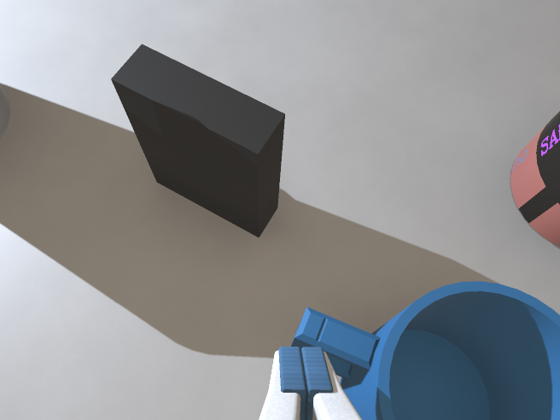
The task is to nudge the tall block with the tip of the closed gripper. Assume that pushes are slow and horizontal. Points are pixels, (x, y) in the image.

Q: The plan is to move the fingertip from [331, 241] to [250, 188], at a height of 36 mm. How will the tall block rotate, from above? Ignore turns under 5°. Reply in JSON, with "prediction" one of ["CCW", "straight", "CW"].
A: {"prediction": "straight"}
